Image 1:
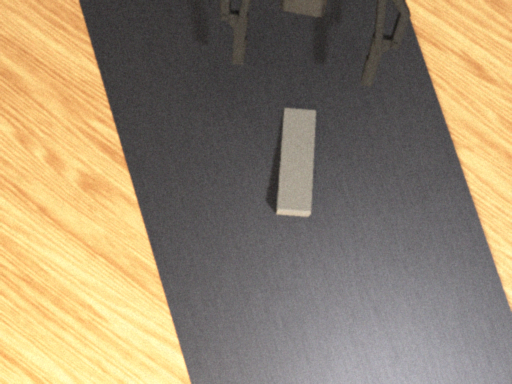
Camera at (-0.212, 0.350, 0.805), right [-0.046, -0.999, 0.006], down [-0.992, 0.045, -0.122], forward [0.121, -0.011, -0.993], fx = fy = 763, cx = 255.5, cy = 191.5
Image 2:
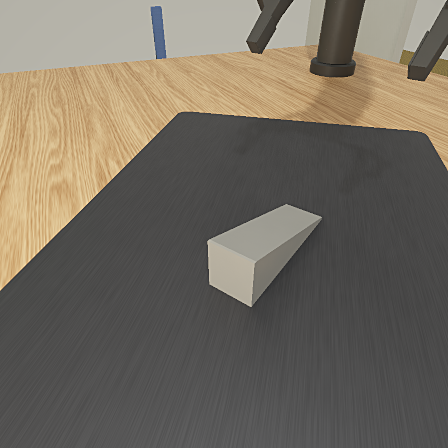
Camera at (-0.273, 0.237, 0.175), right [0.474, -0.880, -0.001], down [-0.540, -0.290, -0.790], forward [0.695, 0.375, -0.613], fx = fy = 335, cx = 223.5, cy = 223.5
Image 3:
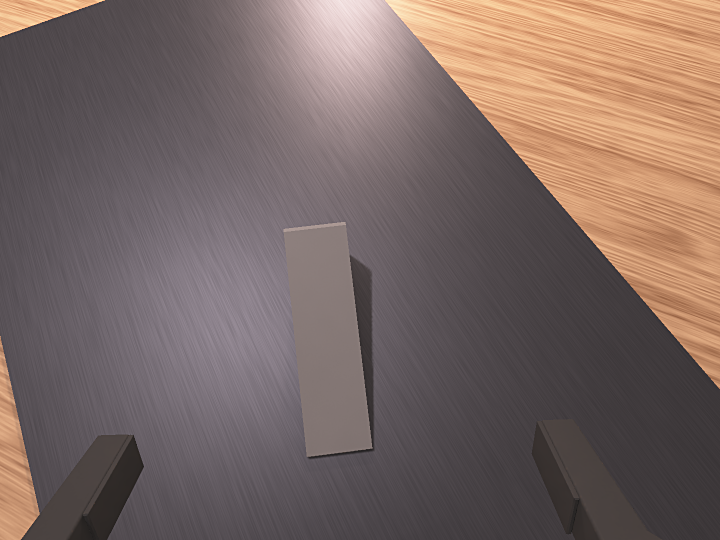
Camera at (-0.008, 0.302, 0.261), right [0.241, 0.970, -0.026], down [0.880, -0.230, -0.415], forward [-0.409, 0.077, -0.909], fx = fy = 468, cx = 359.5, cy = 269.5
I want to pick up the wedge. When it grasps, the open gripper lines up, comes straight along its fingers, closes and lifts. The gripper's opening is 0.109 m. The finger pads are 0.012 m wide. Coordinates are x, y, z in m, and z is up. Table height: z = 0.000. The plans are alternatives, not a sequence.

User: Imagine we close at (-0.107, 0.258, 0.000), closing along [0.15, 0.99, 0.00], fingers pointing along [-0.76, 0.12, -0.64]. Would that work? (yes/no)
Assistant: no

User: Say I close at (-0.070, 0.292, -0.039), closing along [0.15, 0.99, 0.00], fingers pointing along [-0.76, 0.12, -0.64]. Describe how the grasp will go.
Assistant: A finger hits the table on the way in.

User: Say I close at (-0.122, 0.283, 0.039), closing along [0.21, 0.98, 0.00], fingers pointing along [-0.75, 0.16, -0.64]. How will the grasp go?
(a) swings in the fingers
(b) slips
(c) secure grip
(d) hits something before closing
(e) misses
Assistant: e

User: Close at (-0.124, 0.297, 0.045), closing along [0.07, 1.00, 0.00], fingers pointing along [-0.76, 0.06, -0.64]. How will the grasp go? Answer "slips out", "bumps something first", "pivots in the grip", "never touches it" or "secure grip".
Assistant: never touches it

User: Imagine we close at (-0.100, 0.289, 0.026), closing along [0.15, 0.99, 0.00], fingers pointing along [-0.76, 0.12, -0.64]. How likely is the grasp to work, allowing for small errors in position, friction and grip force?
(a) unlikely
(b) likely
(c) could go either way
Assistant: b
